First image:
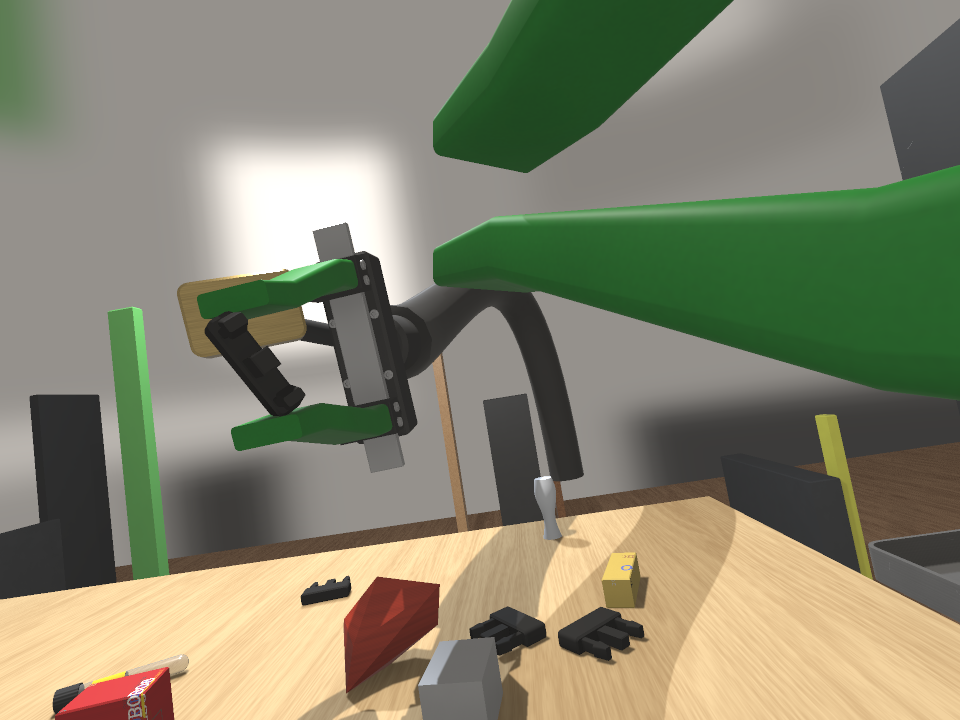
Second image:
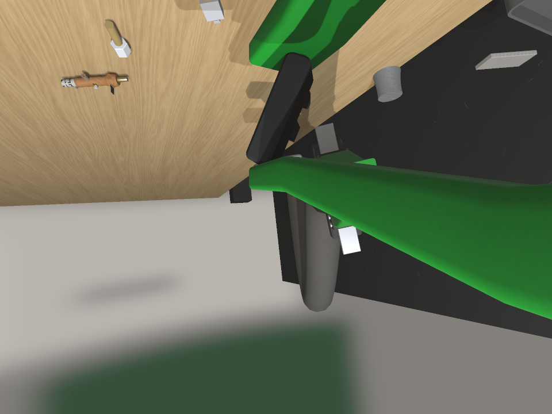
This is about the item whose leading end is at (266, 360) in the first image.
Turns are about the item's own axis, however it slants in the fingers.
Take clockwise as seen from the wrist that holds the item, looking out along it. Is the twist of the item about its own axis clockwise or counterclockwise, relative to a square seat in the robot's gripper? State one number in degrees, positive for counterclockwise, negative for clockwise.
-23
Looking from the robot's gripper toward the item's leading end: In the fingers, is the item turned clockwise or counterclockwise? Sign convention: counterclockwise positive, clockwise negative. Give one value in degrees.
-23
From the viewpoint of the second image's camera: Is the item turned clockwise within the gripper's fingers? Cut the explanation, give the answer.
Yes
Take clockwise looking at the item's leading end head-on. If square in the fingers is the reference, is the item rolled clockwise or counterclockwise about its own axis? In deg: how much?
Counterclockwise, 23 degrees
